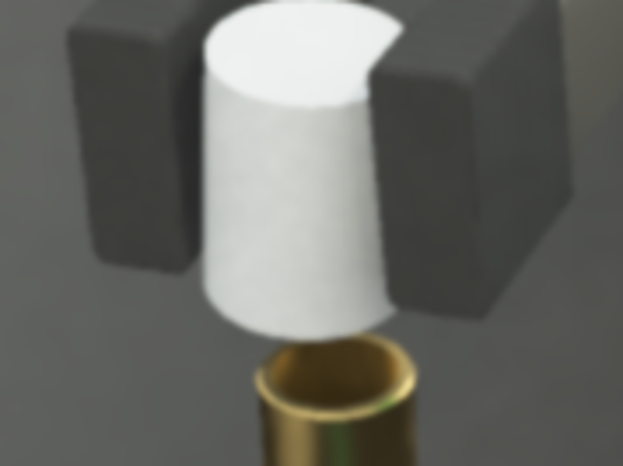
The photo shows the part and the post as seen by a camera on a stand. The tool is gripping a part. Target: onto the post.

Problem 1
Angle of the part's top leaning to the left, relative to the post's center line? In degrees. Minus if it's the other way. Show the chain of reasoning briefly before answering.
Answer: Leading end at (306,283)
20 mm back along its center line: (309,100)
If it were straight, that would be at (296,97)
The difference has a component of 12.8 px to the right
At about 10.92 px/mm, that's 12.8 / 10.92 = 1.2 mm
Its top leans asin(1.2 / 20) = 3° that way, so its leading end points to the left
Answer: -3

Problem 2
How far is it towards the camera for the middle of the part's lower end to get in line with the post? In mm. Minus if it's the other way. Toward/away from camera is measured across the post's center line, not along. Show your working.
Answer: Leading end at (306,283), post at (335,371)
Gap along the axis ≈ 6.8 mm
Pushed straight on, it lands at (309,344)
Its miss has a component of 28.1 px further from the camera
Scale that way ≈ 5.86 px/mm
Offset = 28.1 / 5.86 = 4.8 mm
Answer: +4.8
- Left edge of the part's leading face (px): (204,283)
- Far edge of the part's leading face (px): (304,227)
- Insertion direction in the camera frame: [0.04, 0.90, 0.44]
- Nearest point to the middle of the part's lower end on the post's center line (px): (332,309)
